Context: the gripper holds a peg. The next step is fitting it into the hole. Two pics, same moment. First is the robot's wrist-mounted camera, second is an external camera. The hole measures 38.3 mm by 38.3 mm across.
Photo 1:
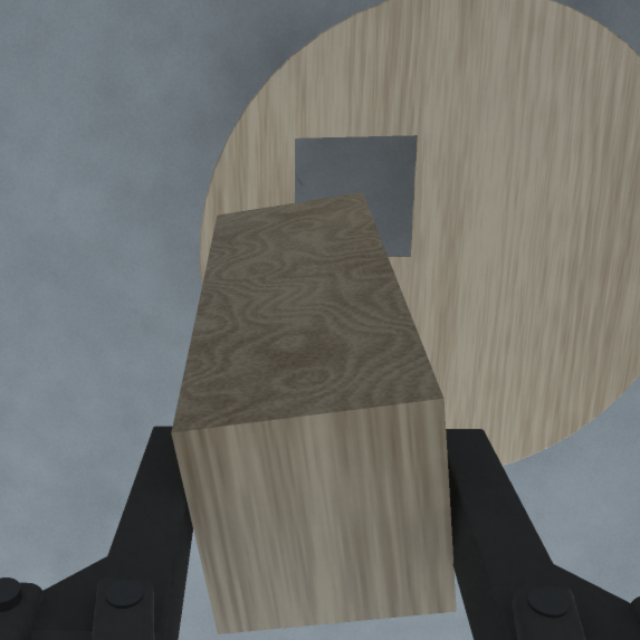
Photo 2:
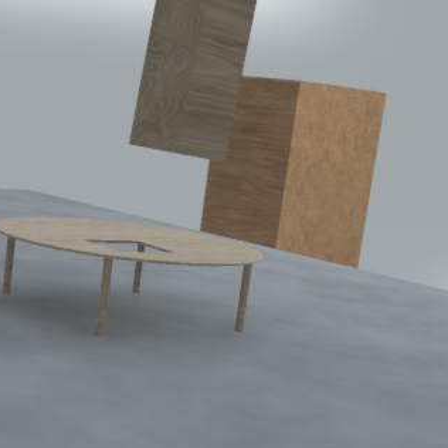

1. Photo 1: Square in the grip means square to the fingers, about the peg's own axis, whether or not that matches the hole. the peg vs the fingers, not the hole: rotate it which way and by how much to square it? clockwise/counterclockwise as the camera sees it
clockwise, 9°
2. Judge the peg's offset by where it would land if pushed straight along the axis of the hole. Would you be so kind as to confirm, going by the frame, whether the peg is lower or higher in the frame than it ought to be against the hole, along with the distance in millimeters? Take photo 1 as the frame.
Lower, 10.9 mm
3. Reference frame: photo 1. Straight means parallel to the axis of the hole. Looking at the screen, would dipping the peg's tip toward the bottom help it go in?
Yes
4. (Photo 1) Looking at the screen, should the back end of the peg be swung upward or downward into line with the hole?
upward
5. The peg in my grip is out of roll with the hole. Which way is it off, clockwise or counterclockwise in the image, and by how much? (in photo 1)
Counterclockwise, by 8°.
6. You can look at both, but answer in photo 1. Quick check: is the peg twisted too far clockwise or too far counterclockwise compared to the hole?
counterclockwise
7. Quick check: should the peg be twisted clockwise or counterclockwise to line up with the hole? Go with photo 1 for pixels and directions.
clockwise
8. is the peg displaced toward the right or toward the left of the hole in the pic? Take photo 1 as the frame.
toward the left
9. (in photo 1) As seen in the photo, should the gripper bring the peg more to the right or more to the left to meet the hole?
It should bring it more to the right.
